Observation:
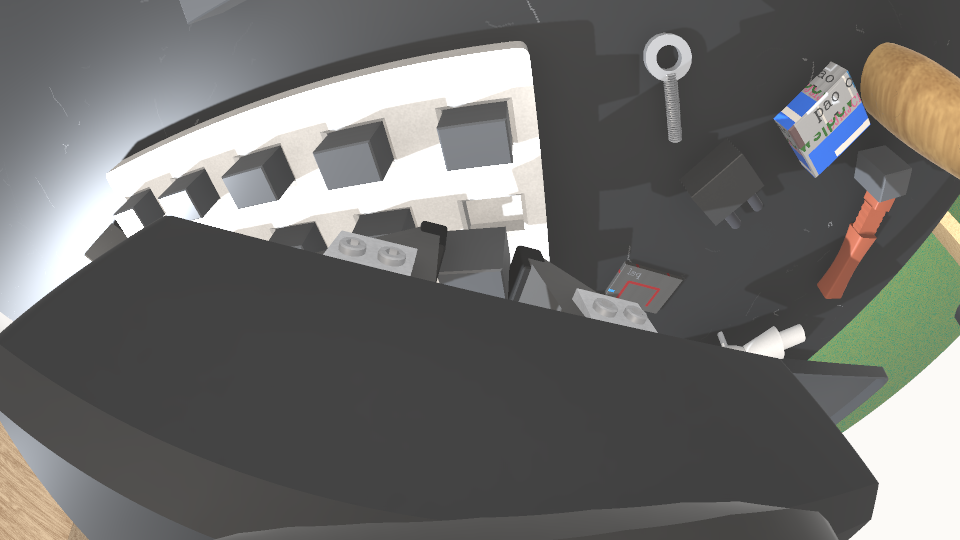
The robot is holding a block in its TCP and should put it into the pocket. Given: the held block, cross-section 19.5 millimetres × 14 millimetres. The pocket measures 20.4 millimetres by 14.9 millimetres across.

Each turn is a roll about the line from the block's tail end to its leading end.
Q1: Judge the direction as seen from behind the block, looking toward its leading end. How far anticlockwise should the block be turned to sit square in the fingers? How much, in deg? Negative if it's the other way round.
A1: -25
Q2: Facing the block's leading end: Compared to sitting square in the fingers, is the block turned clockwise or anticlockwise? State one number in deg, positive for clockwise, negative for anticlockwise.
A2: 25
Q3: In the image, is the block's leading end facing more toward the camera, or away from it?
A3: away
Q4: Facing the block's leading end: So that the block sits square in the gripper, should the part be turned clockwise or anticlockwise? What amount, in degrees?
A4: anticlockwise, 25 deg
